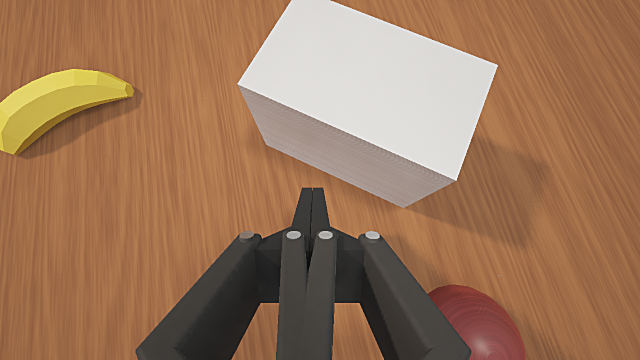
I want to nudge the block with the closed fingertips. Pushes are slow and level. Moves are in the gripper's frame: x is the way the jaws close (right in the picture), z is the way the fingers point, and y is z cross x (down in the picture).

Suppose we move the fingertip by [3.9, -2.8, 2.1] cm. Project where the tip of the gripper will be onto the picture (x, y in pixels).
[386, 142]

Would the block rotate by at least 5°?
Yes.
